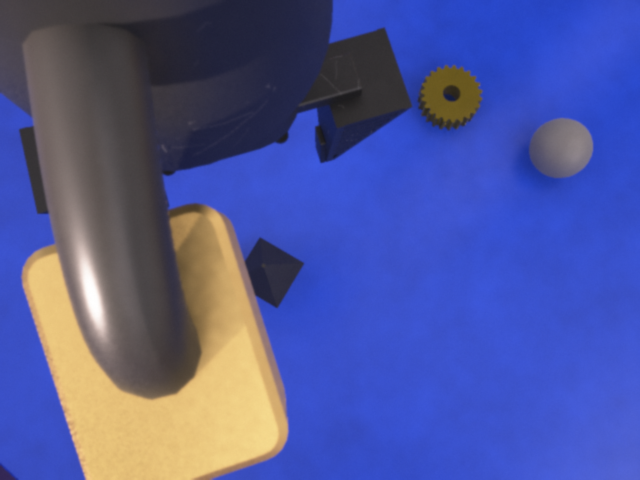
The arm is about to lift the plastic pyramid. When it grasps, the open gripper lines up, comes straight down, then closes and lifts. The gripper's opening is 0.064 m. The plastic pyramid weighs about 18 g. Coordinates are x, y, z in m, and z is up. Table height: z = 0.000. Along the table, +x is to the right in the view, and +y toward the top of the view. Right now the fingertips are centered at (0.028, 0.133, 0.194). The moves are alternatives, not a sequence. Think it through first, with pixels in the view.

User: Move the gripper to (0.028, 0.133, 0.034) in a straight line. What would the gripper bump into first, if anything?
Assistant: Path of the gripper's tip: (243, 176) to (274, 243)
Height above the table: 0.194 m to 0.034 m
Nothing is in the way.
Answer: Nothing

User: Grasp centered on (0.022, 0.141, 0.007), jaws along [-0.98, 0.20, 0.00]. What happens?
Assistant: Open fingertips: (226, 232) and (311, 249)
Their height above the table: 0.007 m
Way in: clear.
The fingers overlap it by 0.002 m from their tips.
They meet a corner or a slope.
That's too steep for friction to hold.
Answer: It slips out as the fingers close.
